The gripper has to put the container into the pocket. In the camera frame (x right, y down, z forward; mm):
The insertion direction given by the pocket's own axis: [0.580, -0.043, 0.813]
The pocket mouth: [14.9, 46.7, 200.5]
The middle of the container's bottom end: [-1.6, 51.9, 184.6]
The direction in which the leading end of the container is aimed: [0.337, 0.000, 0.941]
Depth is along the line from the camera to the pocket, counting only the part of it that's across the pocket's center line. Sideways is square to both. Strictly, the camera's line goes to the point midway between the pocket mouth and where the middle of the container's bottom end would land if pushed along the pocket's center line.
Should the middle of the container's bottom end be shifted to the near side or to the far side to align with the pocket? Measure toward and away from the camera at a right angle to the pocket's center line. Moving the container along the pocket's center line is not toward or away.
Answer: Near side

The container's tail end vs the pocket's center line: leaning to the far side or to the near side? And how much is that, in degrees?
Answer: 15 degrees to the near side

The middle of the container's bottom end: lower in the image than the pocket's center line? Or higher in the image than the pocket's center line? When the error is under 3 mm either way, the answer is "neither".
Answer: neither
